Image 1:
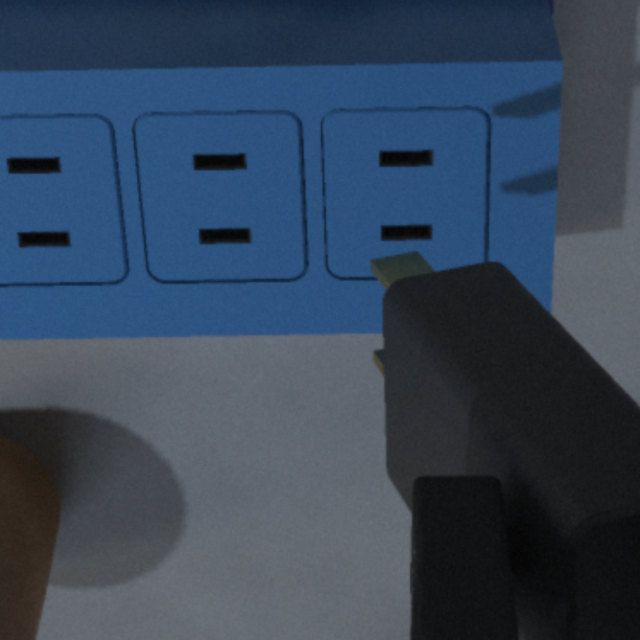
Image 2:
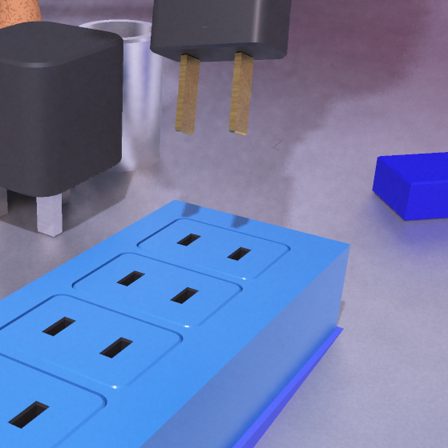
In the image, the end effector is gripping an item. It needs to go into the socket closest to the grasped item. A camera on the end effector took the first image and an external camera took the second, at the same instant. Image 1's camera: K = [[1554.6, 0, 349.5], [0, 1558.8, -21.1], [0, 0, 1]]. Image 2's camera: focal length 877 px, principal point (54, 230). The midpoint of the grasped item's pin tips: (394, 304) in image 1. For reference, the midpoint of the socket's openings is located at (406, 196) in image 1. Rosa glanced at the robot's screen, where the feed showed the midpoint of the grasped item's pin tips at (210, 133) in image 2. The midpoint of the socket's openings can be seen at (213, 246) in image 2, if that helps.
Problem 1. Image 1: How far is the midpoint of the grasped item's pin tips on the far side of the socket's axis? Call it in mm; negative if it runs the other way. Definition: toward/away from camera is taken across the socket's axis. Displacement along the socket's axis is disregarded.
-2
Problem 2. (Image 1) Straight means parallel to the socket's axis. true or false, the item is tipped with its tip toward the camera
false
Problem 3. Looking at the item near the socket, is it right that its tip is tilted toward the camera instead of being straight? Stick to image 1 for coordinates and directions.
No
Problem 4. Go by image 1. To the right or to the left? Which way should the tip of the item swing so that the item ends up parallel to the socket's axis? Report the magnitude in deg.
right, 20°
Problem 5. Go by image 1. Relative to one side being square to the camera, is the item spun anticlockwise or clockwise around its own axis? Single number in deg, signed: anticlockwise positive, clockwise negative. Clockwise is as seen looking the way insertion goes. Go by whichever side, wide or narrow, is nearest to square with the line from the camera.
-32
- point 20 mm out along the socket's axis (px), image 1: (411, 284)
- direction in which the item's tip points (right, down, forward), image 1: [-0.33, -0.27, 0.91]
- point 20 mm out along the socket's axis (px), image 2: (222, 163)
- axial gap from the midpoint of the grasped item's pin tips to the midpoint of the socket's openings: 27 mm
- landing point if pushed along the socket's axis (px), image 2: (199, 247)
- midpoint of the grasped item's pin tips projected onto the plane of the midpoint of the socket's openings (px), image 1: (389, 182)
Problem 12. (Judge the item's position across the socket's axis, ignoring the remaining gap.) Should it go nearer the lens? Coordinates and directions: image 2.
No
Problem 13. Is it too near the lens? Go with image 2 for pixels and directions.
Yes
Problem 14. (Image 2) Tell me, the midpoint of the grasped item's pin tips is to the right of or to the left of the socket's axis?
left
